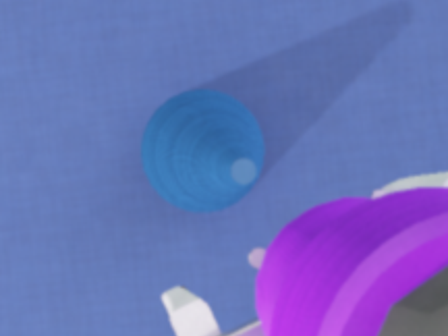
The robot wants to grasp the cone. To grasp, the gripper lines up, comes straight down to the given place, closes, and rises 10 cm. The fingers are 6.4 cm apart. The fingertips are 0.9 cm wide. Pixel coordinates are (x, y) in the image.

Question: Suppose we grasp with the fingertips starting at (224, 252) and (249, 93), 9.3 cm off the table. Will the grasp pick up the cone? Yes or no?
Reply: Yes
